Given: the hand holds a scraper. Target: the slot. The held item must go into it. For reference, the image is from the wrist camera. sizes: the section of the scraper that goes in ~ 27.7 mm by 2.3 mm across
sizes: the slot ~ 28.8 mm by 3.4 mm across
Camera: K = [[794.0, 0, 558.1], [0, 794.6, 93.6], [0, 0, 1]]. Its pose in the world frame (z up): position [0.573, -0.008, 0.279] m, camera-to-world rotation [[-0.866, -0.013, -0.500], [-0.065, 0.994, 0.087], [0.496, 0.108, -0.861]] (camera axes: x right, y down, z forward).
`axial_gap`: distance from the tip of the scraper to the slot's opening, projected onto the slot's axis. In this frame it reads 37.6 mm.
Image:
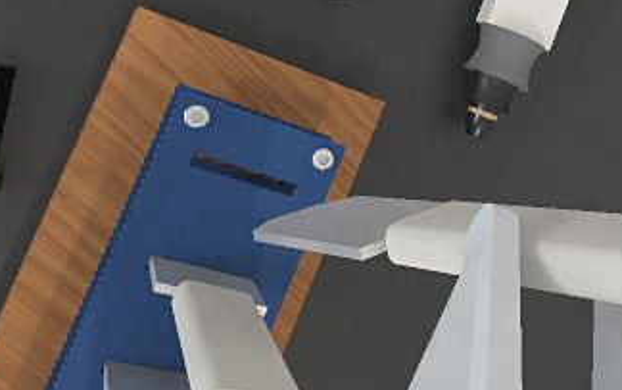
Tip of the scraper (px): (293, 214)
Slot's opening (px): (245, 175)
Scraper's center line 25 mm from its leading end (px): (348, 221)
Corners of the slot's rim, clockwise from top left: (195, 153), (297, 185), (292, 196), (190, 165)
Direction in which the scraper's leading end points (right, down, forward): [-0.72, 0.05, 0.69]
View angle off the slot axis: 14°
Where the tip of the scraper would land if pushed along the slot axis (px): (265, 183)
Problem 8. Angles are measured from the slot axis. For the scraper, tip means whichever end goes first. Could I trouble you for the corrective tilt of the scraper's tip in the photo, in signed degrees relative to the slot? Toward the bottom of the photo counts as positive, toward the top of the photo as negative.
-8°
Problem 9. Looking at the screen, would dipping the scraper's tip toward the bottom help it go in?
No
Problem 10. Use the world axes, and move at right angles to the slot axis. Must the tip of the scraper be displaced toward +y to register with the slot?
No
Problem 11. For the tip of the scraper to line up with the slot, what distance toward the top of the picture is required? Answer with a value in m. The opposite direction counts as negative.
0.0027
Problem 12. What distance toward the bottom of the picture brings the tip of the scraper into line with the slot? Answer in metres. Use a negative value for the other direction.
-0.0027
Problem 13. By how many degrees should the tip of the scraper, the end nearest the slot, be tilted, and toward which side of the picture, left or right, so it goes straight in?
17° to the right
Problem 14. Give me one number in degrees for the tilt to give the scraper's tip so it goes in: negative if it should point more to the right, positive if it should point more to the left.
-17°
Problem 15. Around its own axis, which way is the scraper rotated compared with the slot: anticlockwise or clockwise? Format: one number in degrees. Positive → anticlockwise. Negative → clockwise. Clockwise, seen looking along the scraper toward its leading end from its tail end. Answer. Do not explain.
31
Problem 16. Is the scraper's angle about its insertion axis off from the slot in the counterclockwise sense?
Yes.
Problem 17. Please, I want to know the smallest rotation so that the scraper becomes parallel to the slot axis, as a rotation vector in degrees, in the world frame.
[-9, 16, 0]
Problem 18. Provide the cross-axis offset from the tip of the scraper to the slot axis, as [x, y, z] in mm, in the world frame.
[5.4, -2.3, 0.0]
